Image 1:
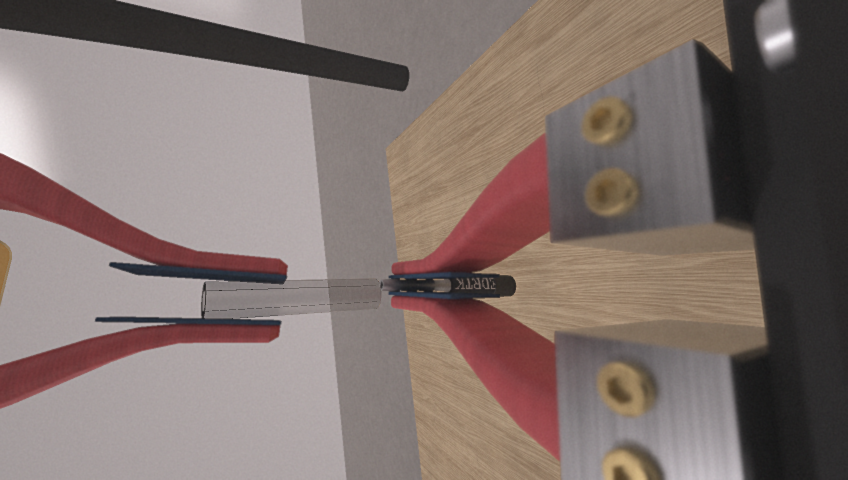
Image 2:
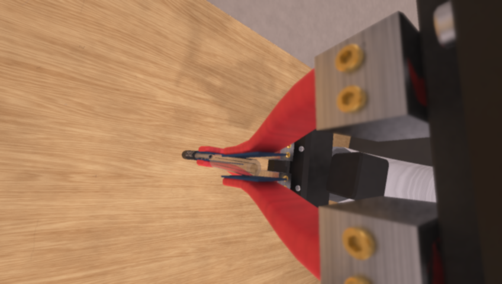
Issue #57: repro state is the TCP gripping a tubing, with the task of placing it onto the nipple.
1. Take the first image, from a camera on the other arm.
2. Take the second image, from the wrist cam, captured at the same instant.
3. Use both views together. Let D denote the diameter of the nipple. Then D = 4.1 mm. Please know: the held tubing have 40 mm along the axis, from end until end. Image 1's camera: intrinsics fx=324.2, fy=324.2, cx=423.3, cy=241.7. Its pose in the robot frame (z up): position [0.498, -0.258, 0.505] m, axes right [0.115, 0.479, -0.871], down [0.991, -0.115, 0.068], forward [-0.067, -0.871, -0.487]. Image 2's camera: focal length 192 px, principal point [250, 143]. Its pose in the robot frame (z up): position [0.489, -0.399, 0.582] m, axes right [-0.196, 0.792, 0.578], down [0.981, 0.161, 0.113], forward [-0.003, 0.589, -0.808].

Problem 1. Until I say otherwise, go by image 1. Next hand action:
Swing the tubing's back end 2° toward the top of the picture, pivoting on its leading end. Shift the tubing 2.4 mm toward the top of the picture and 2.9 mm further from the camera. Then slide it straight on.
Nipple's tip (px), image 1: [381, 285]
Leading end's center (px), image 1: [376, 293]
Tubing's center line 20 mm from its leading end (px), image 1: [299, 296]
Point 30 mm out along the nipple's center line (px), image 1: [266, 284]
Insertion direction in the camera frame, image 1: [0.89, 0.07, 0.46]
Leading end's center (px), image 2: [215, 161]
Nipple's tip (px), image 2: [210, 156]
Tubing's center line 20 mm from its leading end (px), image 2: [232, 164]
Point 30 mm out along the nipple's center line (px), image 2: [235, 158]
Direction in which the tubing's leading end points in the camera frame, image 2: [-0.59, -0.01, 0.81]
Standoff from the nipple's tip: 2.5 mm
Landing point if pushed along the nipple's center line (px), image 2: [214, 160]
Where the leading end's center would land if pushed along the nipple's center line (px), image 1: [385, 293]
